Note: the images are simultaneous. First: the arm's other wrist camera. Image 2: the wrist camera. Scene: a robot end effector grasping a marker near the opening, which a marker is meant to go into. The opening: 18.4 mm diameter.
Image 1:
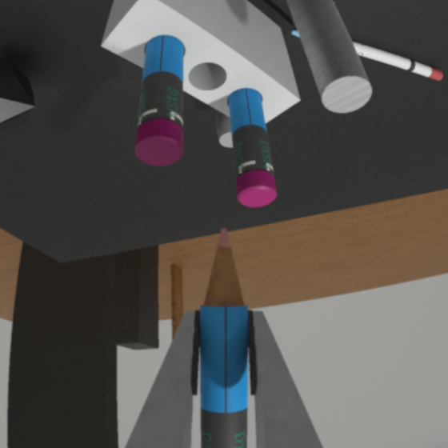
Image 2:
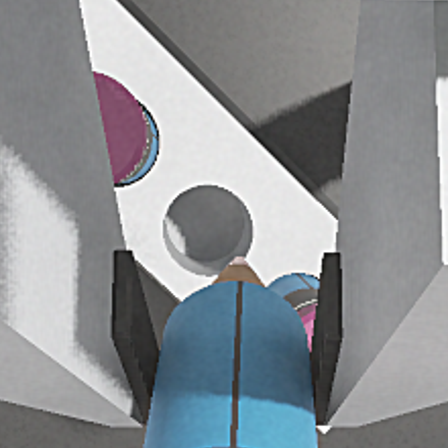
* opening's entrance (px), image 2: (208, 231)
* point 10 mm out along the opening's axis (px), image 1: (208, 91)
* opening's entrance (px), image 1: (207, 76)

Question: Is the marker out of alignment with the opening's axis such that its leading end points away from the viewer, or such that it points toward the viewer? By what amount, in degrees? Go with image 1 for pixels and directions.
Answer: toward, 16.9 deg
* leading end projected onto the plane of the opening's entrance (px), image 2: (222, 231)

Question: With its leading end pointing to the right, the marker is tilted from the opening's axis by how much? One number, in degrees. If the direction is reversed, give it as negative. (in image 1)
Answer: 3.6

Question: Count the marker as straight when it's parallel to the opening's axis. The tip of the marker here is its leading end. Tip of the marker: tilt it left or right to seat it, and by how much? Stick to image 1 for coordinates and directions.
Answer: Left by 3.6°
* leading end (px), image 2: (239, 262)
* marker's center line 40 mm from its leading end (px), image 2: (233, 400)
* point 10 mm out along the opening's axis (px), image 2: (209, 233)
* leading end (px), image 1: (224, 228)
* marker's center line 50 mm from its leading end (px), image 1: (224, 368)

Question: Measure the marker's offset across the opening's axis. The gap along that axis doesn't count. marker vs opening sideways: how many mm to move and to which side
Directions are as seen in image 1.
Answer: 2.9 mm, left

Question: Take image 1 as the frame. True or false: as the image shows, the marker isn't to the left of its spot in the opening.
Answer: True
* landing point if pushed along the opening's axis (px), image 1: (213, 76)
